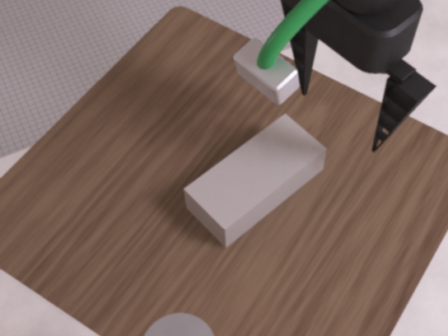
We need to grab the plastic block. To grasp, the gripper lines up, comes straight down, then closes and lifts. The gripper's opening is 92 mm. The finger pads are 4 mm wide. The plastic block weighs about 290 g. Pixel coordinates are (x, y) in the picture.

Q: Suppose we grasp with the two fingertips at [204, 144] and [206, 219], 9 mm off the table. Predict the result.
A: A finger hits the plastic block on the way in.
